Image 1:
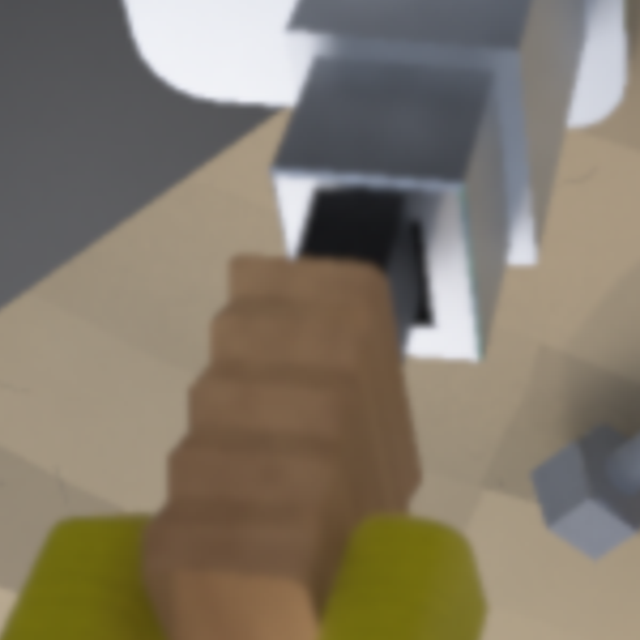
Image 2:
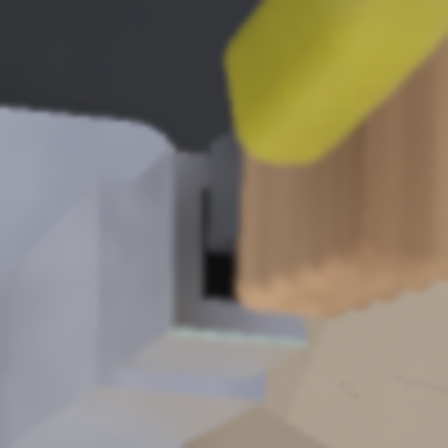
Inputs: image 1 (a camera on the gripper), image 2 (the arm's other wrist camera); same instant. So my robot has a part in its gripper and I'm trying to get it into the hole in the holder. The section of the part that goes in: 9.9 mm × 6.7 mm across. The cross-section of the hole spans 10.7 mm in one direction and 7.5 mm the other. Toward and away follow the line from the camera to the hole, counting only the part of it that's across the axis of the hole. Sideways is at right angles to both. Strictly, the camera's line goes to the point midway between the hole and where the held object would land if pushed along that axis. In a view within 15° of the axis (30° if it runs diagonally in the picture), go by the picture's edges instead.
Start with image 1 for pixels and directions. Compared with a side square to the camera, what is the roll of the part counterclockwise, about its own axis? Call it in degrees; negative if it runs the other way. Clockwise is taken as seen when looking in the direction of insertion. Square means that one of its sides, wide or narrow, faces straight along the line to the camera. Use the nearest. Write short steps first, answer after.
Across its tip, its midline runs from (327, 231) to (413, 239)
Square to the camera, that would run from (327, 222) to (412, 248)
So it's rolled about 17° counterclockwise
So: +17

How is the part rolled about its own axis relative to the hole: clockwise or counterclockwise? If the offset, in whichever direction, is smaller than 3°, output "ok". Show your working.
Across its tip, its midline runs from (327, 231) to (413, 239)
Matched to the hole, that would run from (327, 232) to (413, 239)
So it's rolled about 1° clockwise
So: ok

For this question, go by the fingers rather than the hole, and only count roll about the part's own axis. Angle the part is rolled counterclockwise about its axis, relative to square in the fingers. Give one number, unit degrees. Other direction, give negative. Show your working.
Across its tip, its midline runs from (327, 231) to (413, 239)
Square in the fingers, that would run from (328, 235) to (412, 236)
So it's rolled about 7° clockwise
So: -7

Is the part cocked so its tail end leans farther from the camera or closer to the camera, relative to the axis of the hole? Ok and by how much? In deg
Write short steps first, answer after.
If it were straight, the part would be seen about 41° from end-on
It's seen about 48° from end-on
Its tail end leans 48 - 41 = 7° farther from the camera, so its tip points closer to the camera
So: Farther, 7°

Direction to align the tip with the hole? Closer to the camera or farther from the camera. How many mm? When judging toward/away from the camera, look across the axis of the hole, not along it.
Farther, 3.9 mm

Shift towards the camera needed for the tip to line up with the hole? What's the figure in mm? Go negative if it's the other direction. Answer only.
-3.9
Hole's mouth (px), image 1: (380, 272)
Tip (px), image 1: (370, 235)
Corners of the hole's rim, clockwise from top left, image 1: (321, 212), (422, 220), (436, 329), (341, 322)
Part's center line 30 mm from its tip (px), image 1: (285, 560)
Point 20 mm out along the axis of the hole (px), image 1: (324, 454)
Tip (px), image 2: (240, 201)
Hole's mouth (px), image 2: (239, 246)
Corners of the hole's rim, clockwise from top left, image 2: (201, 187), (274, 195), (276, 306), (201, 299)
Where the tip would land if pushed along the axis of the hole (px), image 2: (237, 203)
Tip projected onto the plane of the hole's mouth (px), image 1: (372, 229)
